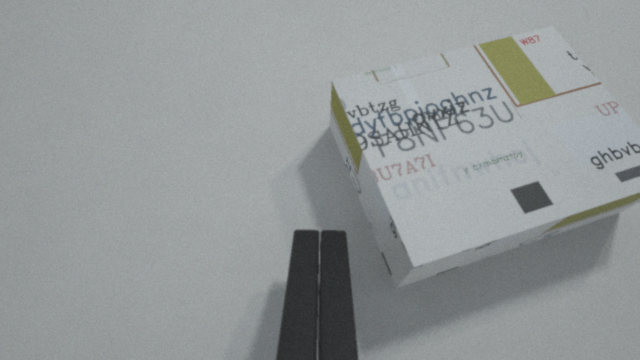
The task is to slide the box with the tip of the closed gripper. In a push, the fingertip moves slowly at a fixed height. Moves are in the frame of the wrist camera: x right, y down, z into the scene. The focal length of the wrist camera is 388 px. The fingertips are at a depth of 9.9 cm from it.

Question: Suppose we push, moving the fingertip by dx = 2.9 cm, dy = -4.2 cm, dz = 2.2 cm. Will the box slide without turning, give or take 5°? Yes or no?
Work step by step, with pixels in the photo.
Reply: The push goes from (319, 247) to (413, 101).
In the photo, it goes mostly up.
The center of mass is at (479, 148).
The push's line passes left of the center of mass.
Pushing up, left of the center of mass, turns it clockwise.
Answer: No

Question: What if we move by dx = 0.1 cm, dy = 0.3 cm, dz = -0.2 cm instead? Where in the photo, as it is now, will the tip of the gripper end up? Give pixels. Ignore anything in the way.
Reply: (323, 258)
